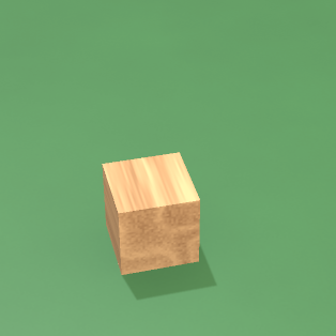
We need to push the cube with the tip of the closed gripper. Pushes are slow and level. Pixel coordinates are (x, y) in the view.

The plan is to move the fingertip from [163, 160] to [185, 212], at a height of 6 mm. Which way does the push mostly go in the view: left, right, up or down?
down

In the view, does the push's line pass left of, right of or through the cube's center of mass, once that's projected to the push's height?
Right of it

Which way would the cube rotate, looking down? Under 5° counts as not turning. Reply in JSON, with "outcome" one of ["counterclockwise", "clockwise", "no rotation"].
{"outcome": "clockwise"}
